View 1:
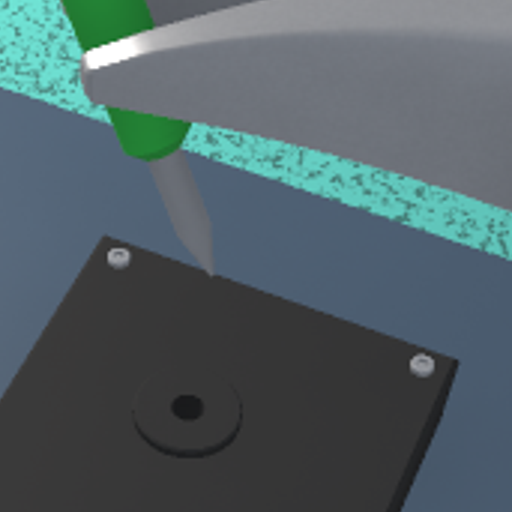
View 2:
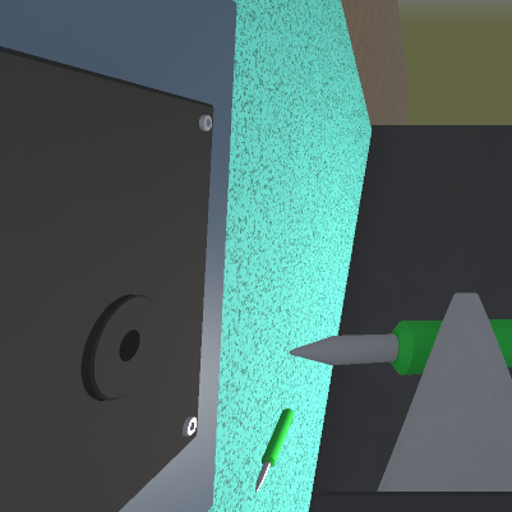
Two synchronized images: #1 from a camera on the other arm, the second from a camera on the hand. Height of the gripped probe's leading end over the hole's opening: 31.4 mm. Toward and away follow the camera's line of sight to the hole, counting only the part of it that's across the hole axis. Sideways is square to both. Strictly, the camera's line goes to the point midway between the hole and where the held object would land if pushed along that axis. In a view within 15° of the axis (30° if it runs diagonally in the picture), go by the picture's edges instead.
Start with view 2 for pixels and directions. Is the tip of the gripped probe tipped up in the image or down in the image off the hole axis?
Down
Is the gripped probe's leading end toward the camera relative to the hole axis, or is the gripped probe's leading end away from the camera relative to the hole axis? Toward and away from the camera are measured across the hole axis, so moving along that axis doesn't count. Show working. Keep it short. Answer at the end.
View 2: tip at (290, 352), hole at (130, 345)
View 1: tip at (212, 274), hole at (188, 407)
Let g be the gap along the axis, d the offset away from view 2's camera, and s the offset downward in view 2
s ≈ 1.2 mm
In view 2 it looks 25.9 mm out along the axis: 0.84 g + 0.54 d = 25.9
In view 1 it looks 1.4 mm across the axis (right is positive): -0.8 d + 0.6 s = 1.4
Solving: g = 31.4 mm, d = -0.8 mm
Answer: Toward
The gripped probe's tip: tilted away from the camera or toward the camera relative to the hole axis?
Toward
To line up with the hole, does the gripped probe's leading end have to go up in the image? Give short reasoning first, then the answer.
Tip at (290, 352), hole at (130, 345)
Gap along the axis ≈ 31.4 mm
Pushed straight in, it lands at (125, 352)
Its miss has a component of 7.0 px down in the image
Scale that way ≈ 5.97 px/mm
Offset = 7.0 / 5.97 = 1.2 mm
Answer: Yes
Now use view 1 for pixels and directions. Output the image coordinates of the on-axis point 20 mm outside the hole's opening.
(197, 326)
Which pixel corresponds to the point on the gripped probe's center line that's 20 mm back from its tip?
(164, 155)
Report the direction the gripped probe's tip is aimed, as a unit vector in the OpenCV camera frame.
[0.37, 0.73, 0.58]
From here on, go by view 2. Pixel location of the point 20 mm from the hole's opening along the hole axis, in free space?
(233, 345)
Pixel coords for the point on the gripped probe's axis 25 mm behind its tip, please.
(410, 346)
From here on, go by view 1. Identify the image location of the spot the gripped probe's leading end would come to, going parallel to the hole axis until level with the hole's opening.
(196, 406)
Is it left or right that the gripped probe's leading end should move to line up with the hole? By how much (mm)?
1.4 mm left
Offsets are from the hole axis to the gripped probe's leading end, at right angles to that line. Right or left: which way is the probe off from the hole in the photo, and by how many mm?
Right, 1.4 mm
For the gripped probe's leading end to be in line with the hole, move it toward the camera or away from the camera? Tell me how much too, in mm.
0.4 mm toward
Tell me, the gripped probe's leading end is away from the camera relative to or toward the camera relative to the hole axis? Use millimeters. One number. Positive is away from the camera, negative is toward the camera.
0.4
